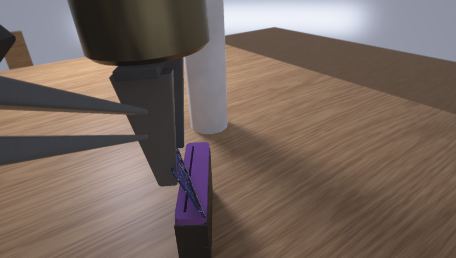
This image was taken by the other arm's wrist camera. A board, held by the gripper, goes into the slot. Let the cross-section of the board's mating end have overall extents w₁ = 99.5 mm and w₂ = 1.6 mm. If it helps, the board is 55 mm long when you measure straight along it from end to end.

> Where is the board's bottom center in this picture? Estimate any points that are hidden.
(189, 178)
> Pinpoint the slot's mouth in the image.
(189, 174)
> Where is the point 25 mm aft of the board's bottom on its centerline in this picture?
(177, 160)
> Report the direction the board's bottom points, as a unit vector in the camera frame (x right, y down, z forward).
[0.34, 0.72, 0.60]
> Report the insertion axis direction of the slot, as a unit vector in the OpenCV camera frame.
[0.02, 0.87, 0.49]
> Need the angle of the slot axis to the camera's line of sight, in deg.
53 deg
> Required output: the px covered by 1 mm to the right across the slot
1.1
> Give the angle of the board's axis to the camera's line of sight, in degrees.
49 deg
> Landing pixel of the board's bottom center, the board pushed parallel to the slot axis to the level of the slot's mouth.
(190, 181)
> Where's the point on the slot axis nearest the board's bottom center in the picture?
(189, 170)
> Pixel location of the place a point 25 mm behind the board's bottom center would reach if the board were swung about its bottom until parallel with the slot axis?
(187, 155)
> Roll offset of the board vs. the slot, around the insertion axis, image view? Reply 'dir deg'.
ccw 18
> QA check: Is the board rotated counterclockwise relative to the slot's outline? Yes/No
Yes
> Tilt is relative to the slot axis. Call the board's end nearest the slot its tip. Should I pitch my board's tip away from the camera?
No.
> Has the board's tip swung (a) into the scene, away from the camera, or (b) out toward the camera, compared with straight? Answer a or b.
a
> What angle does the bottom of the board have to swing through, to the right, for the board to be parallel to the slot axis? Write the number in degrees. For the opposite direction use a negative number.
-20
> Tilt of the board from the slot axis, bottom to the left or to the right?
Right
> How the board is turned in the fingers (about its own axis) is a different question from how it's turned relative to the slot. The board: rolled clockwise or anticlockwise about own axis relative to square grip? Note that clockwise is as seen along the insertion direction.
Anticlockwise
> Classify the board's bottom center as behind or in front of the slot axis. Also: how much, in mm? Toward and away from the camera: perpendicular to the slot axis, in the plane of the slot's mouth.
In front, 11.5 mm
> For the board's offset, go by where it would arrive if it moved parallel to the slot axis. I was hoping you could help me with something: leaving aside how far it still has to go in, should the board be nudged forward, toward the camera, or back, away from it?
back
